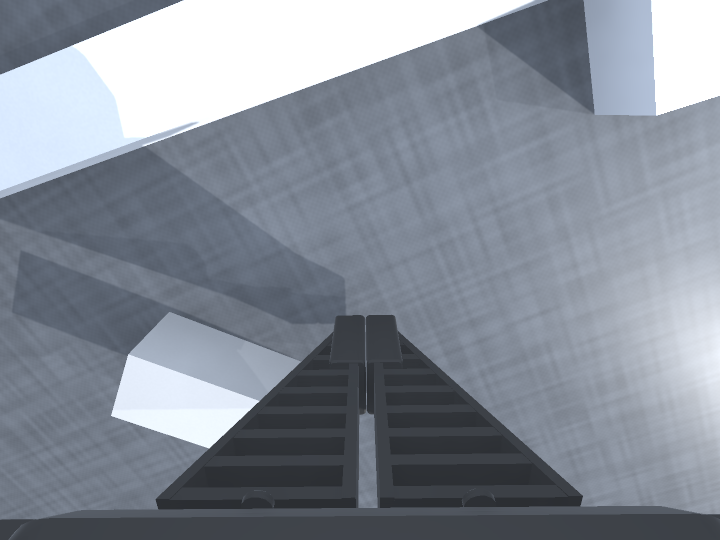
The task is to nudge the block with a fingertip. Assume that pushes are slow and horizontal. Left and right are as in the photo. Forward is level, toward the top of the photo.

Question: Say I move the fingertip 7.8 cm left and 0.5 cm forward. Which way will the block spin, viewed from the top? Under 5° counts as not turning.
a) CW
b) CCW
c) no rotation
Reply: b

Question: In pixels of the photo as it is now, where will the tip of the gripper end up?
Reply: (132, 325)

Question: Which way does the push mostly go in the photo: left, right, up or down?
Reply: left

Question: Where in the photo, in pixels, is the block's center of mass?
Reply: (219, 388)

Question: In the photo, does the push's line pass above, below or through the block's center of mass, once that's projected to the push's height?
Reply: Above it
